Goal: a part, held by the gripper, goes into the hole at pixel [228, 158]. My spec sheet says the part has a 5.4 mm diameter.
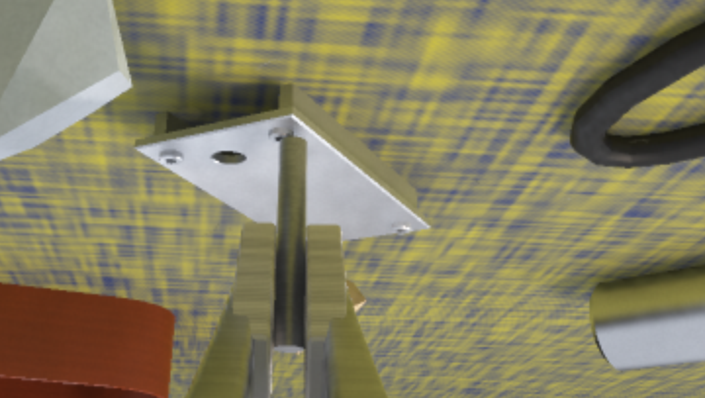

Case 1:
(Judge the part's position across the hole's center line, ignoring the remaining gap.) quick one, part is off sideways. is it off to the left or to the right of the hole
to the right

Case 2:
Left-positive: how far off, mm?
-13 mm

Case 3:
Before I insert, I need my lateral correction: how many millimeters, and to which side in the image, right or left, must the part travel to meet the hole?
13 mm, left

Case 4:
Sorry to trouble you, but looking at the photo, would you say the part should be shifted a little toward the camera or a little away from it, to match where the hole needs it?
away

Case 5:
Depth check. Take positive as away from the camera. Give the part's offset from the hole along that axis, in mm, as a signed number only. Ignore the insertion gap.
-15
